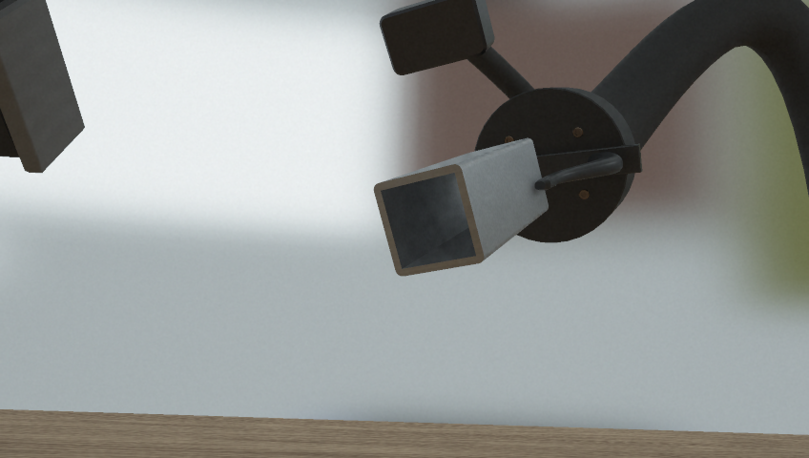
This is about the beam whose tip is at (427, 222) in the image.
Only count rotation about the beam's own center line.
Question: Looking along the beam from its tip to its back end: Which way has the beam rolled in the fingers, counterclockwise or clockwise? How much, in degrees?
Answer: 7° counterclockwise

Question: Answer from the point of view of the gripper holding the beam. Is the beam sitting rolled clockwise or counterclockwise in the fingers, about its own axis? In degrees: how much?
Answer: 7° clockwise

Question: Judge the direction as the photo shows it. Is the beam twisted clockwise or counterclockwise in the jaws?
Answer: counterclockwise

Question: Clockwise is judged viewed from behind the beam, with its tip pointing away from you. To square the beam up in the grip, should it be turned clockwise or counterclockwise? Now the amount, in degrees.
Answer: 7° counterclockwise
